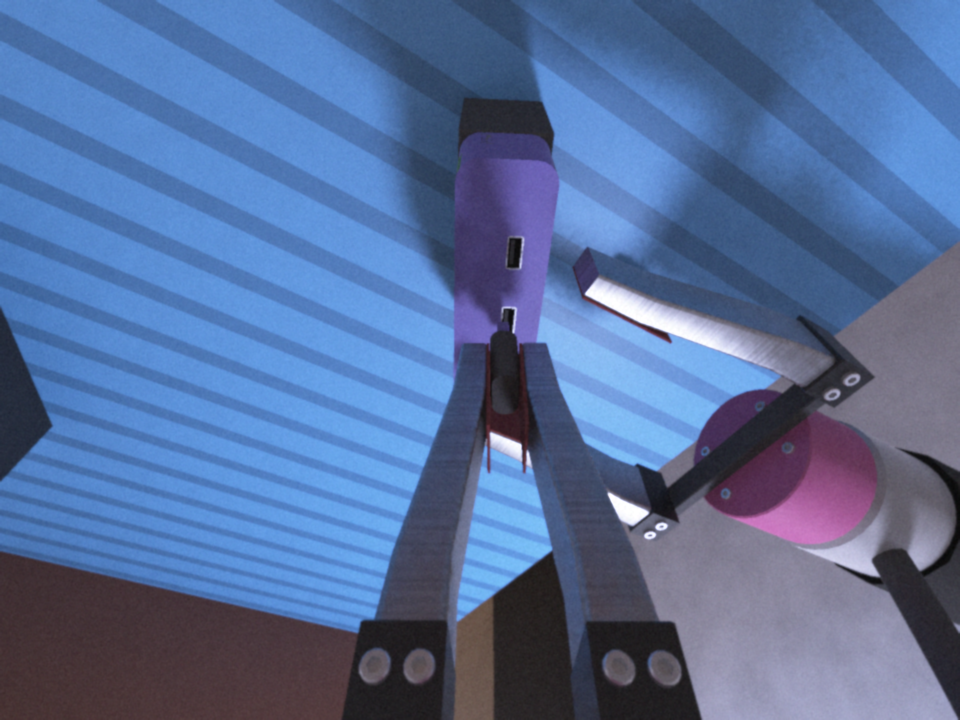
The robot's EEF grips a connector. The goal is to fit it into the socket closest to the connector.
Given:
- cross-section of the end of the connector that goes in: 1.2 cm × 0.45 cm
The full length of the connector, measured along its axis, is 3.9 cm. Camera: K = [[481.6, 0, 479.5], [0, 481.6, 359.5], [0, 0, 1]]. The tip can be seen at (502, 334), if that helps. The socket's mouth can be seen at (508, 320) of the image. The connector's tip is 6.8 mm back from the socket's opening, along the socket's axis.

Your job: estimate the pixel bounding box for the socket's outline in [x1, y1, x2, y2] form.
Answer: [501, 307, 515, 333]

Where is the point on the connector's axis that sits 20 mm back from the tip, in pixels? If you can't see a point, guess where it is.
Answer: (503, 363)

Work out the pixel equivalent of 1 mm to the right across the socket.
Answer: 2.5

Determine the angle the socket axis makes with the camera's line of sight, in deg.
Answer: 35

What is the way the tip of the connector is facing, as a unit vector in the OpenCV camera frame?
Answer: [0.02, -0.57, 0.82]

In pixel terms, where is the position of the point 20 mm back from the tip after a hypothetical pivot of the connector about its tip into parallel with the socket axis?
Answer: (503, 367)

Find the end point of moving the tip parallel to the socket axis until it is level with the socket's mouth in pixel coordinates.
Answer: (502, 324)

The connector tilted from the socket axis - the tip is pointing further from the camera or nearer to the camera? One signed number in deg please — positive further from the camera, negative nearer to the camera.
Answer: +5

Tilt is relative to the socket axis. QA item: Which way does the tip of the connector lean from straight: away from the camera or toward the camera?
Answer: The tip leans 5° away from the camera.

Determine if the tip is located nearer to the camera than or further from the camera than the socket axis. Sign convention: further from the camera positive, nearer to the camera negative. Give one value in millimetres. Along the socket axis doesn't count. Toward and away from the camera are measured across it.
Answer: +1.7

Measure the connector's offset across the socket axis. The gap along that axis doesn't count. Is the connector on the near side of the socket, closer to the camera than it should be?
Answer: No

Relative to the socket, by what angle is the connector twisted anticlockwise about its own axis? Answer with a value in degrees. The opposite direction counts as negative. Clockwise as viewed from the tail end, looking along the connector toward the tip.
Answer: +4

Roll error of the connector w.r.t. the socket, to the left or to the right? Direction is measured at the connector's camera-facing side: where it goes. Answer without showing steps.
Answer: Left

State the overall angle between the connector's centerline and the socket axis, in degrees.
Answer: 5
